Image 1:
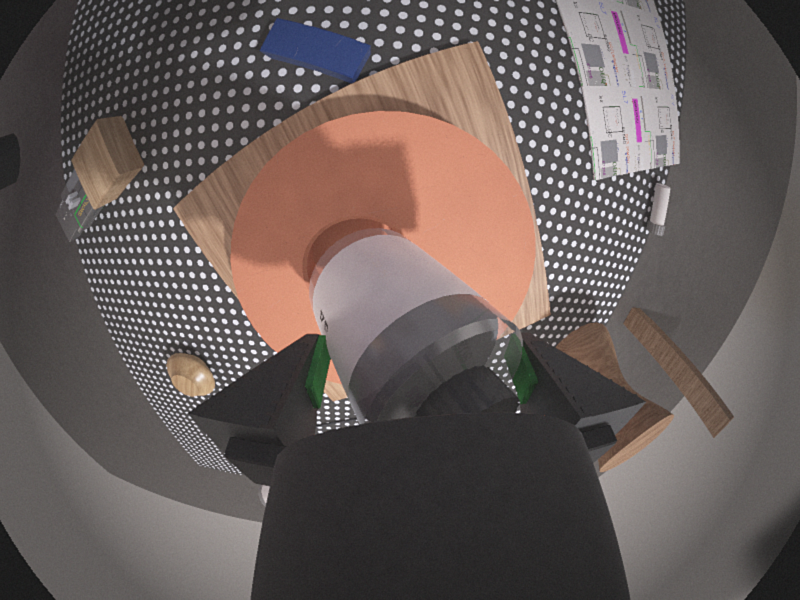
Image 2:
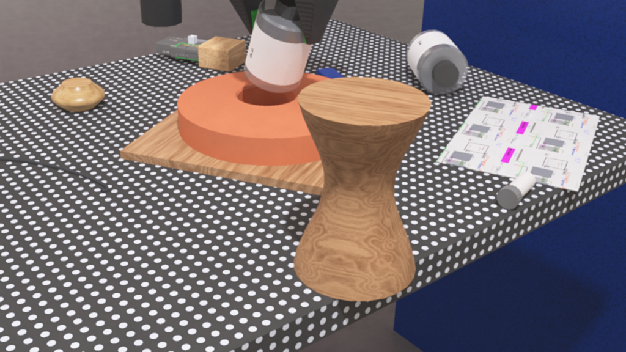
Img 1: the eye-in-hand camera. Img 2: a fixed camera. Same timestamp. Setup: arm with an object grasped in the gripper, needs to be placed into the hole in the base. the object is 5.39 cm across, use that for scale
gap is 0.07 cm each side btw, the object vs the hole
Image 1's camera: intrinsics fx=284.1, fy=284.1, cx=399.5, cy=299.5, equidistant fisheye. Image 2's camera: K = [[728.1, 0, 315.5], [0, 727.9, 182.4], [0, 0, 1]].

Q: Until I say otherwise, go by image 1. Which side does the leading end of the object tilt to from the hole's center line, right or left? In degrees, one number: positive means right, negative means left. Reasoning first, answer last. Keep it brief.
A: Leading end at [367, 284]
50 mm back along its center line: [423, 358]
If it were straight, that would be at [369, 366]
The difference has a component of 55.0 px right
At about 3.17 px/mm, that's 55.0 / 3.17 = 17.4 mm
Its rear end leans asin(17.4 / 50) = 20° that way, so its leading end points left
=> -20
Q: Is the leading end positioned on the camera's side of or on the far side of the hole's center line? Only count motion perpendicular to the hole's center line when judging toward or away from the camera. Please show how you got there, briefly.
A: Image 1: leading end at [367, 284], hole at [359, 271]
Image 2: leading end at [272, 76], hole at [266, 94]
Let g be the gap along the axis, d the offset away from image 1's camera, and s the offset to the right in image 1
s ≈ 3.9 mm
In image 1 it looks 5.4 mm out along the axis: 0.46 g + 0.89 d - 0.03 s = 5.4
In image 2 it looks 16.9 mm out along the axis: 0.94 g - 0.22 d - 0.28 s = 16.9
Solving: g = 18.4 mm, d = -3.3 mm
=> Camera's side
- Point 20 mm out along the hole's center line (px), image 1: [358, 292]
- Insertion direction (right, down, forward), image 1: [-0.10, -0.55, 0.83]
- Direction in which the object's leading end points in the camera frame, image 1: [-0.44, -0.52, 0.73]
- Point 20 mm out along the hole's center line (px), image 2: [266, 74]
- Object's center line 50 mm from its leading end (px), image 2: [284, 30]
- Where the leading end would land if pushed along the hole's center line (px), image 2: [272, 94]
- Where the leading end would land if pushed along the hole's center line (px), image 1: [367, 265]
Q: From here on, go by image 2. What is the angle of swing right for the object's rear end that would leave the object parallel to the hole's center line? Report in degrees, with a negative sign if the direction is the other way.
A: -13
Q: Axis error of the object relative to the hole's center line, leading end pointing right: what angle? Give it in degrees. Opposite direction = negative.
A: -13
